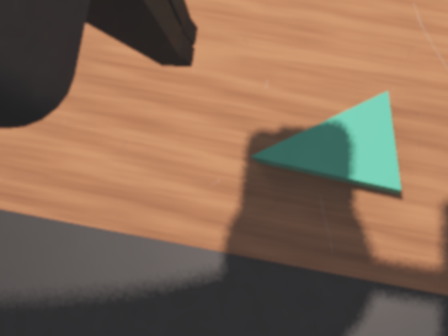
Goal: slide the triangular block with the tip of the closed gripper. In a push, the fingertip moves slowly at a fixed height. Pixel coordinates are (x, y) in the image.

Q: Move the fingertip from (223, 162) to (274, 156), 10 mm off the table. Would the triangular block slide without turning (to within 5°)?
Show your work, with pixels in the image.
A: In the image, it goes mostly right.
The center of mass is at (347, 148).
The push's line passes through the center of mass.
Pushing right, through the center of mass, slides it with almost no turn.
Answer: Yes
